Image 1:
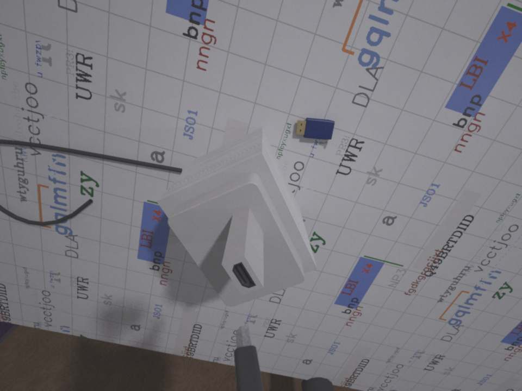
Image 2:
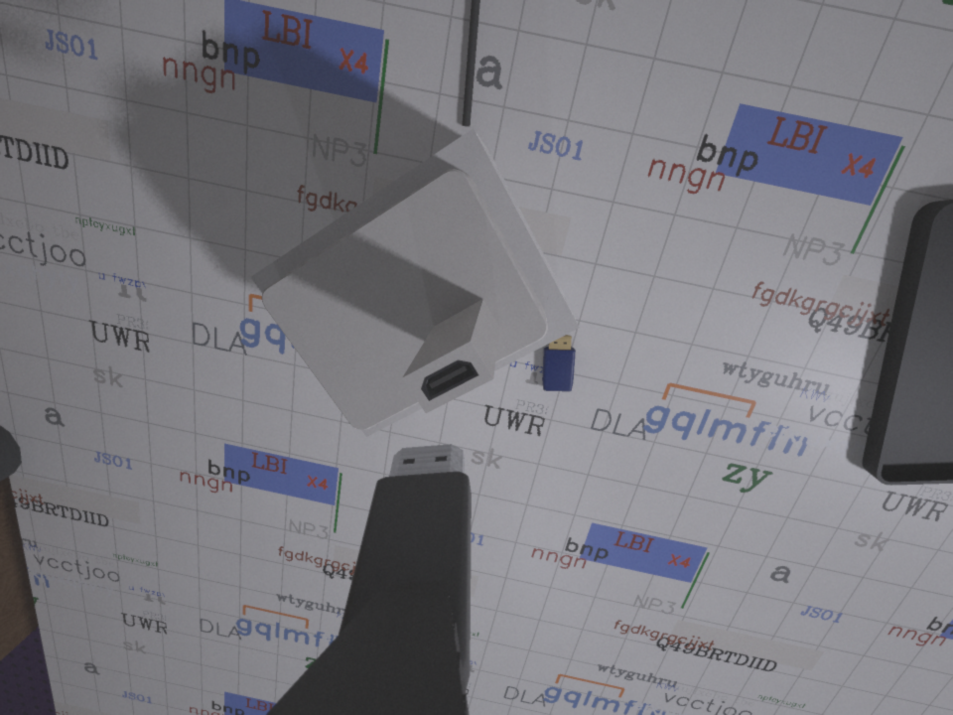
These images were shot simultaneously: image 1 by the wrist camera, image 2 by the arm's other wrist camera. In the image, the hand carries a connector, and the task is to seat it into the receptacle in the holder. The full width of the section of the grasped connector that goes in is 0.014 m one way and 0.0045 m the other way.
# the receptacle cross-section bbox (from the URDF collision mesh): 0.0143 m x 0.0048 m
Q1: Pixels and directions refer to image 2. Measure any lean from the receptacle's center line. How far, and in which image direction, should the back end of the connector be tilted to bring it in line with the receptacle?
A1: 7.8° to the left
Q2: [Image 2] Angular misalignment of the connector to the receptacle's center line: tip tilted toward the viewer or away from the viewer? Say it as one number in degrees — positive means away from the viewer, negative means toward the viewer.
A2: -8.2
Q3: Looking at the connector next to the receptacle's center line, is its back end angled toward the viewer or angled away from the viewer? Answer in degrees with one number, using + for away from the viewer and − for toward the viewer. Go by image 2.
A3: 8.2
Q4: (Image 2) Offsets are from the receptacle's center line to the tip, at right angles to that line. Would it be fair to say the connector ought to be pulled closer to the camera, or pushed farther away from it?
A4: pulled
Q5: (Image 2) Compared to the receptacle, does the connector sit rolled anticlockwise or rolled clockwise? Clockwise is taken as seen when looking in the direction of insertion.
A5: clockwise
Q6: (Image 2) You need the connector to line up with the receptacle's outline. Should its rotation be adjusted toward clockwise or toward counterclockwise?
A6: It should be adjusted toward counterclockwise.
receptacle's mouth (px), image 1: (243, 276)
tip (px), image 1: (242, 339)
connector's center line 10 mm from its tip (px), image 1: (245, 366)
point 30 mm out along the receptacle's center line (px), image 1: (237, 331)
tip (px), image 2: (428, 453)
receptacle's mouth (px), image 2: (447, 378)
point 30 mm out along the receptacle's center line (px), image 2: (427, 434)
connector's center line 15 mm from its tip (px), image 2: (421, 513)
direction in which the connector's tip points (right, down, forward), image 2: [0.00, -0.50, 0.86]
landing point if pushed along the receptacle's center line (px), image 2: (451, 386)
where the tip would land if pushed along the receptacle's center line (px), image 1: (247, 274)
